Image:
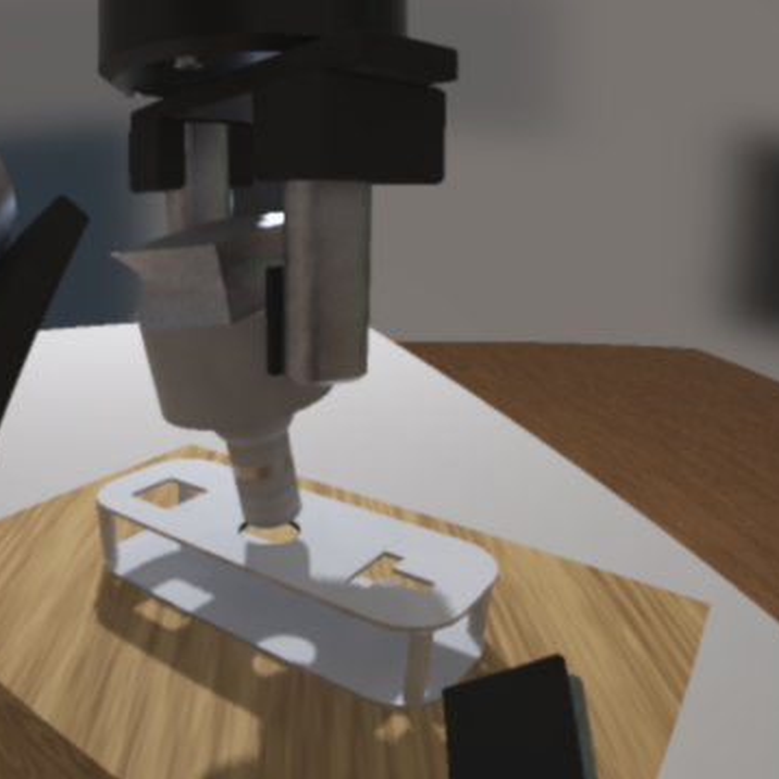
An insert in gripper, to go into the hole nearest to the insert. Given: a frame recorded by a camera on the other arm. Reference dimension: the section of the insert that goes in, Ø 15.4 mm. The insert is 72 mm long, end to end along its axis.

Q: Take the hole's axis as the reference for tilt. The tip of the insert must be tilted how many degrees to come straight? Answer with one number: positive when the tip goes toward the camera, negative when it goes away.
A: +5°
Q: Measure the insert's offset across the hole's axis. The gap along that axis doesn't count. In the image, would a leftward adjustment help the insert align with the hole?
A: Yes
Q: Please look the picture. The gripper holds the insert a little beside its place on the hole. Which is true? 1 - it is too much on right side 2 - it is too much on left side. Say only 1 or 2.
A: 1
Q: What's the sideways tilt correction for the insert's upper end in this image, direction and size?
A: Right, 10°
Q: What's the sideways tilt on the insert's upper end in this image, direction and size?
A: Left, 10°
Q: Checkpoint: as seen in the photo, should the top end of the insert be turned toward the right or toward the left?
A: right
